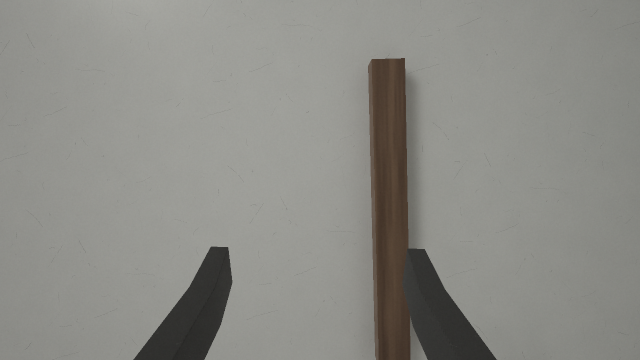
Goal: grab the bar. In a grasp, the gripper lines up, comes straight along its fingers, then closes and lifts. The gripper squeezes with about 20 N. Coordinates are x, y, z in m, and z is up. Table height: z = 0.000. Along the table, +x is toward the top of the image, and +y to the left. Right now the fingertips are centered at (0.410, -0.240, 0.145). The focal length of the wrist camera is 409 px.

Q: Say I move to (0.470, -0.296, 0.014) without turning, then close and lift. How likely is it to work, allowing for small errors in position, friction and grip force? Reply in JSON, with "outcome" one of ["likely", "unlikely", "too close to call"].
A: {"outcome": "likely"}
